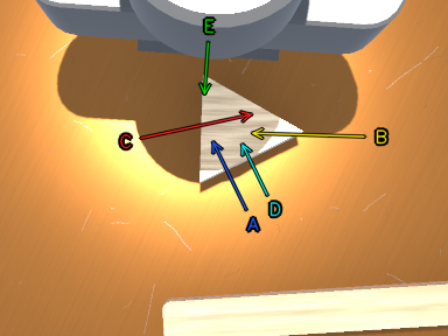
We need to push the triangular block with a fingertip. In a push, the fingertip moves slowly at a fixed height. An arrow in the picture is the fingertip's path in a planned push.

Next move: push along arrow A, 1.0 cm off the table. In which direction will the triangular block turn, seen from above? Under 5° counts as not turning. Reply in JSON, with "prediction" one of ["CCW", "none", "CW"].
{"prediction": "CW"}
